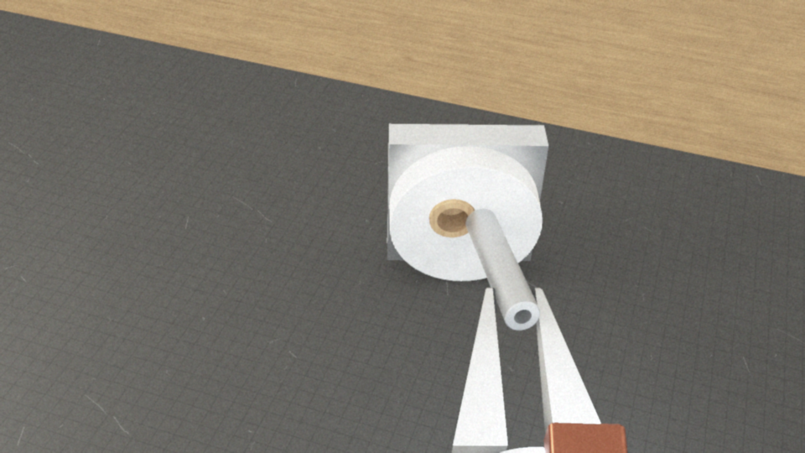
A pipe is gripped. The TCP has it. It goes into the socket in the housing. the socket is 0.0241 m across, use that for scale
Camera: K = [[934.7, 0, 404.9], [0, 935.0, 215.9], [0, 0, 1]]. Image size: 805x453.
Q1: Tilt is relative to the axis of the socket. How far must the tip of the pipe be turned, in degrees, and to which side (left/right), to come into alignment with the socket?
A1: 10 degrees, right
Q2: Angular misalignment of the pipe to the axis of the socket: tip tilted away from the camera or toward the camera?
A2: Away
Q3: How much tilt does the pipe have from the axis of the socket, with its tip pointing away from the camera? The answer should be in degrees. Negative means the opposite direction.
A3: 7
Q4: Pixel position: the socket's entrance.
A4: (453, 220)
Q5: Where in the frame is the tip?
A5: (481, 221)
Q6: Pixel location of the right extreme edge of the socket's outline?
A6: (469, 218)
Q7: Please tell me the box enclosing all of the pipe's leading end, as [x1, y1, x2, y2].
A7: [465, 208, 496, 235]
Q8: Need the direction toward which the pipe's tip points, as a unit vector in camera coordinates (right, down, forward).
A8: [-0.17, -0.54, 0.83]
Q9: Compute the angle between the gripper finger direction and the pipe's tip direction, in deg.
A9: 23°
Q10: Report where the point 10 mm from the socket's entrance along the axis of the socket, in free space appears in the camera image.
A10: (453, 229)
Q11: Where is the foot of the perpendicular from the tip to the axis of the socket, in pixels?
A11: (453, 222)
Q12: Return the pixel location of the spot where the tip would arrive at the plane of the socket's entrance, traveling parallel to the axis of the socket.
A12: (480, 219)
